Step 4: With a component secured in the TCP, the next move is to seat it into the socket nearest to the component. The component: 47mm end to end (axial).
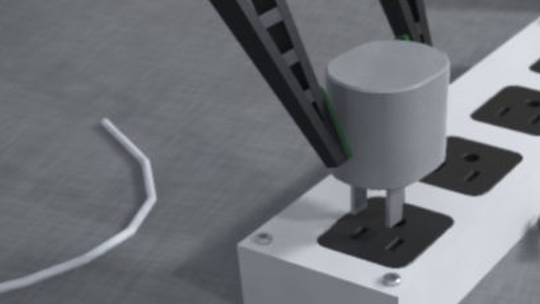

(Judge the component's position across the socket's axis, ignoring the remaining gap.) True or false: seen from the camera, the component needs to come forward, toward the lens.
True
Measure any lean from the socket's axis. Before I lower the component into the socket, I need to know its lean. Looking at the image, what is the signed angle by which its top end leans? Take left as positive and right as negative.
-2°
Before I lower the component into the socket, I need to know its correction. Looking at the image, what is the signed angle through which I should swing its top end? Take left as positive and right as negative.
2°
